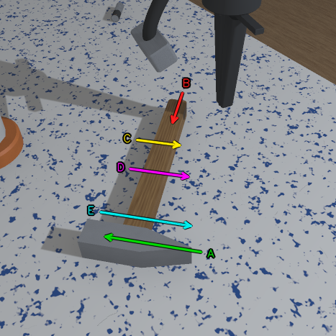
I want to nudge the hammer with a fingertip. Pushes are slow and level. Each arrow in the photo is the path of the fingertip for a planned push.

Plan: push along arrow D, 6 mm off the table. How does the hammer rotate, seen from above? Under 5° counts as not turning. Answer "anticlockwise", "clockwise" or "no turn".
clockwise
